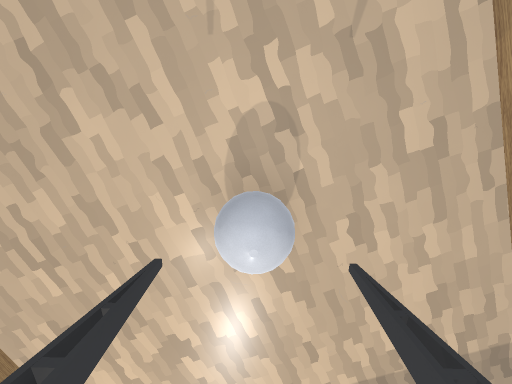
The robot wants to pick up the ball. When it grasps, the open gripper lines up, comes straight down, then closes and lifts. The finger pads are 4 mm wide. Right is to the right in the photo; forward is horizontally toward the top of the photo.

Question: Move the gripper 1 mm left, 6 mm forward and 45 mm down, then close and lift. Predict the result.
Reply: It slips out of the fingers as they lift.
